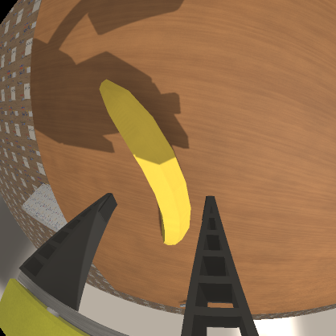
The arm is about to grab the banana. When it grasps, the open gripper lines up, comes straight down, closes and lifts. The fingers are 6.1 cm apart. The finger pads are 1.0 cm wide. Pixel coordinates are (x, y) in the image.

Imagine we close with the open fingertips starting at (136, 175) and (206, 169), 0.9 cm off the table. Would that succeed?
Yes
